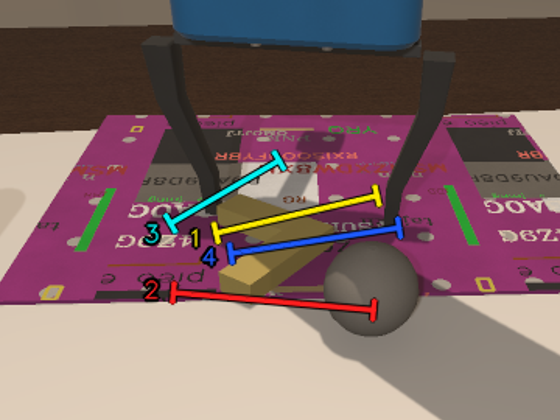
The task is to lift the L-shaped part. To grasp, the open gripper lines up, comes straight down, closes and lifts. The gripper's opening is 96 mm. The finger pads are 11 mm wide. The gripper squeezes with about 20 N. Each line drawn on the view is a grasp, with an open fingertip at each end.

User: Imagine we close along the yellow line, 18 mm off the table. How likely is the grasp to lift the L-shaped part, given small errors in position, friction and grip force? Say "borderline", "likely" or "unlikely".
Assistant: unlikely
